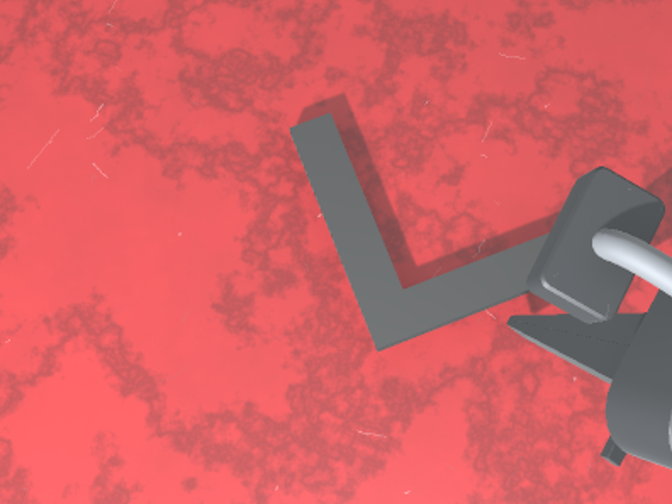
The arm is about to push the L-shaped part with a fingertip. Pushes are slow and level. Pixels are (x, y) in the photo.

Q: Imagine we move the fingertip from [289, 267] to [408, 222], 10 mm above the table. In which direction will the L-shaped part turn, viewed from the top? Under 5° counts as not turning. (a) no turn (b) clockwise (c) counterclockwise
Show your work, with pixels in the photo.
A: In the photo, it goes mostly right.
The center of mass is at [414, 251].
The push's line passes above the center of mass.
Pushing right, above the center of mass, turns it clockwise.
Answer: b
